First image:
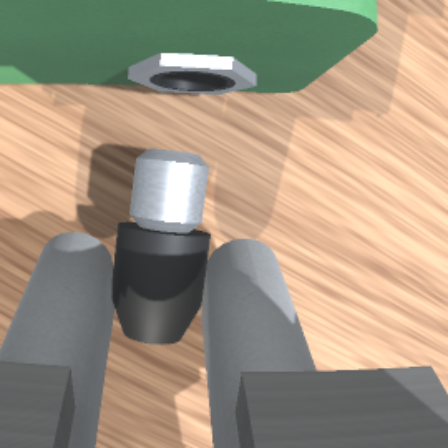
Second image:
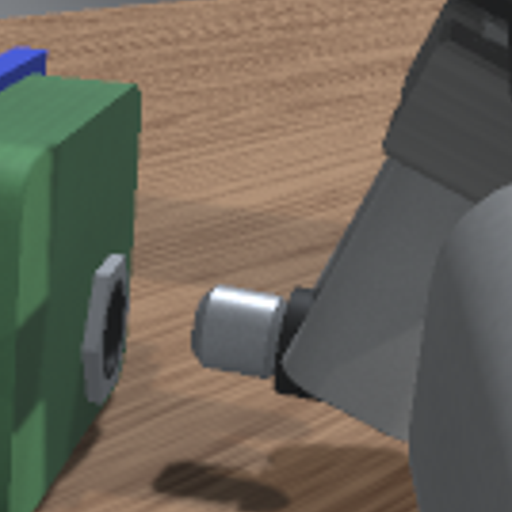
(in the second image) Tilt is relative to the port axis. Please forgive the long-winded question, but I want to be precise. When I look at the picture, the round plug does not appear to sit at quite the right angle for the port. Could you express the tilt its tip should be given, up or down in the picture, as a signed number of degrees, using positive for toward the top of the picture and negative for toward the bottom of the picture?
-4°
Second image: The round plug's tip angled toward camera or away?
away
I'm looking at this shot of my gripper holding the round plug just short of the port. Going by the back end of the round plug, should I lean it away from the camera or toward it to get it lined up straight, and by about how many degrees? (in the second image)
Away from the camera, 3°
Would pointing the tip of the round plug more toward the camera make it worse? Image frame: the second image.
No
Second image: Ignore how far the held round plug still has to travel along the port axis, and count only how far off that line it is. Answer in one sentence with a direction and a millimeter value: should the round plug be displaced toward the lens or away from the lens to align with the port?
It should be displaced 3.9 mm away from the lens.
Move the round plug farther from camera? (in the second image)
Yes
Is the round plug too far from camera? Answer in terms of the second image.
No
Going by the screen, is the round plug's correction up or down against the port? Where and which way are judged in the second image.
The correction is down on the screen.
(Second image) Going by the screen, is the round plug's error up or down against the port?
The error is up on the screen.
